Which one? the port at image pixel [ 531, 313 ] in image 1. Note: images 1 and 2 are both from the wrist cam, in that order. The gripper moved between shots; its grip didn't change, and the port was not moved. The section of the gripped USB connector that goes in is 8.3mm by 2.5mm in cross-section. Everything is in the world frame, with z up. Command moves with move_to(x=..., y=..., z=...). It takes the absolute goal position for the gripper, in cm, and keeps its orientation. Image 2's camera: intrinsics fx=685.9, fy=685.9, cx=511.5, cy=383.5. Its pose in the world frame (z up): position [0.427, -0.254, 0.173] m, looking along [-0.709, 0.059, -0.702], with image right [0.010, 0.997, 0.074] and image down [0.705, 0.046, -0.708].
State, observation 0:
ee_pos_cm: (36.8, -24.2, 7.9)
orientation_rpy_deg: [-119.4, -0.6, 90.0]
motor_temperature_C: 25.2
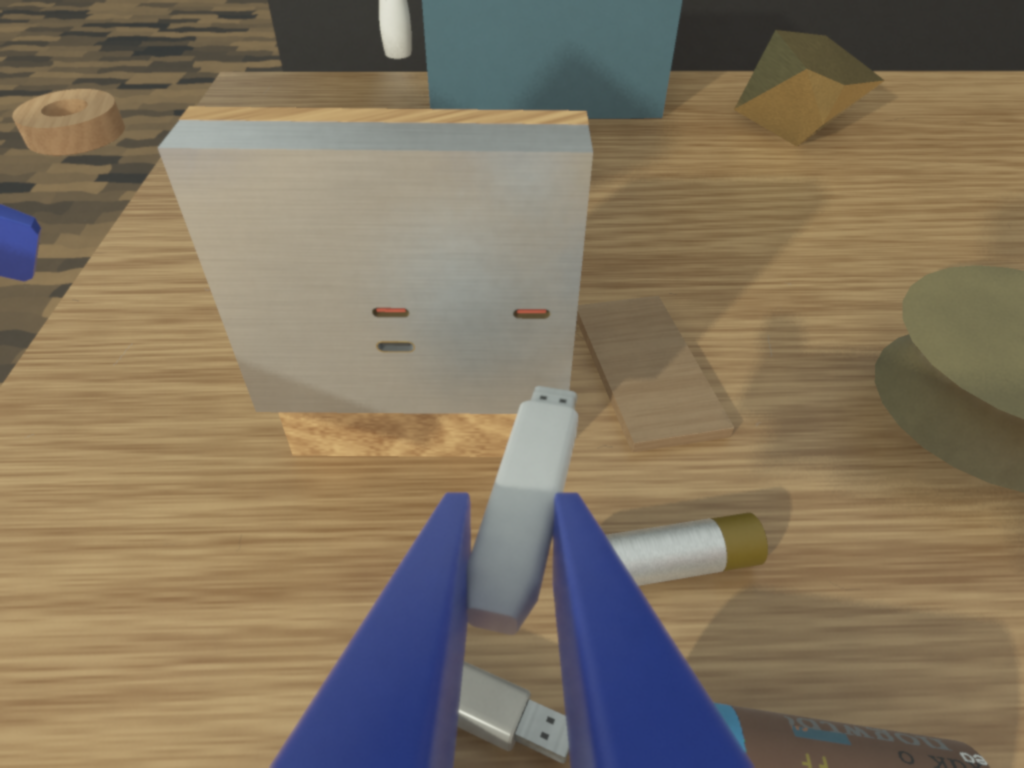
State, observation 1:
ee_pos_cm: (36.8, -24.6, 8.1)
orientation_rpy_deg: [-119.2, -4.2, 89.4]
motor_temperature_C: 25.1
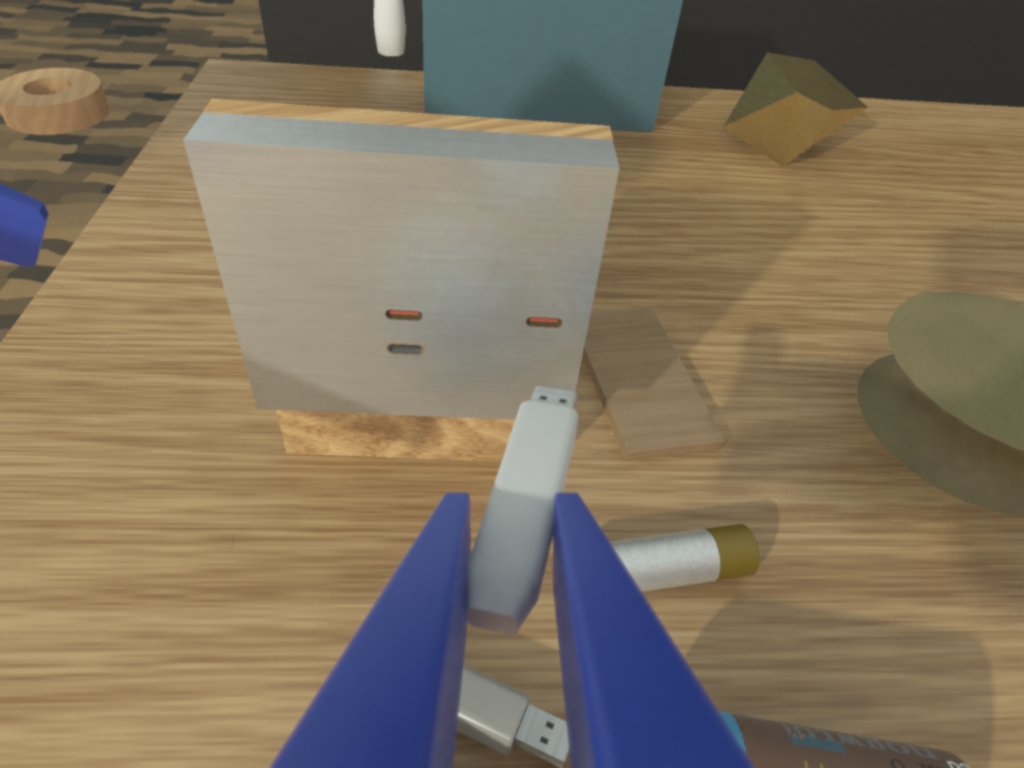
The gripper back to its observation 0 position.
move_to(x=36.8, y=-24.2, z=7.9)
